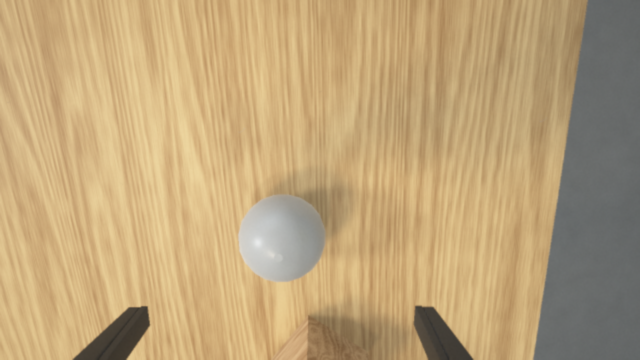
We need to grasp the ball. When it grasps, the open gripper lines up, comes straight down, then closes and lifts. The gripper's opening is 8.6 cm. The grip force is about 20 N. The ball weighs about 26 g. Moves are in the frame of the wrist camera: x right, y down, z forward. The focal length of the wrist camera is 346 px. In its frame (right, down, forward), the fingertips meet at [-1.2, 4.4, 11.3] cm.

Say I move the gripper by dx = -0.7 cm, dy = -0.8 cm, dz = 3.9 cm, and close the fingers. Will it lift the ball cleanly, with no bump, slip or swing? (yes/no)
no

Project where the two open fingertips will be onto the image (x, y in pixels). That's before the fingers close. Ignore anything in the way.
[179, 260] and [374, 260]
